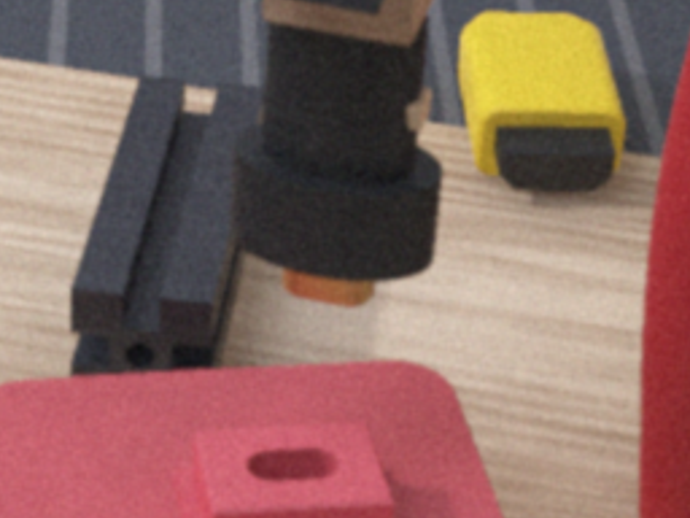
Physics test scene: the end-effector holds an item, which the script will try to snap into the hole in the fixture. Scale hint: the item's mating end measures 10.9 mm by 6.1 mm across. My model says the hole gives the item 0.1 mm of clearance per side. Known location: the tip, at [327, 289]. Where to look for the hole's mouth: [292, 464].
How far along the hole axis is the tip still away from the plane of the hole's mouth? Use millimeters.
24.5 mm

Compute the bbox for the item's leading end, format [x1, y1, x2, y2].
[283, 271, 372, 306]

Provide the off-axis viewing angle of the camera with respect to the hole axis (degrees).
54

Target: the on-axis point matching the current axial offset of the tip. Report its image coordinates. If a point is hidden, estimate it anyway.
[303, 291]

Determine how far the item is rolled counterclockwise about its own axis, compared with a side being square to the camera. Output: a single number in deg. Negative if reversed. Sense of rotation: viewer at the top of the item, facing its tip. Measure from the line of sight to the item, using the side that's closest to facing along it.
-13

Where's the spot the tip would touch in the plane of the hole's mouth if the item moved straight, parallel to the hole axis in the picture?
[315, 461]

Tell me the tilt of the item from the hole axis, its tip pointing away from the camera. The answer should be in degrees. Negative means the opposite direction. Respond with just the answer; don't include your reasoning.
1

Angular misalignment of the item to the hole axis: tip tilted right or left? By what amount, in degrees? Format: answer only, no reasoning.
0°

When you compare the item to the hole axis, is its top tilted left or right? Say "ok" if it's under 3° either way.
ok

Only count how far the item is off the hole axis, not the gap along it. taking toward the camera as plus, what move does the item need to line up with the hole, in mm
+0.9 mm

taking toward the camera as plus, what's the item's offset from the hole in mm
-0.9 mm

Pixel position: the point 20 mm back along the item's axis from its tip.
[339, 138]

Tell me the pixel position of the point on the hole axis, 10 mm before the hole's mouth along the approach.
[296, 395]

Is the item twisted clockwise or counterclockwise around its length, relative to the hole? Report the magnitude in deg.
25° clockwise

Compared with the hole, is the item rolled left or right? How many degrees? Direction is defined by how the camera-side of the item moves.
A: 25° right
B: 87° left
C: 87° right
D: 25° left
D

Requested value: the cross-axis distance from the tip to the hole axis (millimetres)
2.9

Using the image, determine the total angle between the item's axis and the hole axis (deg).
1
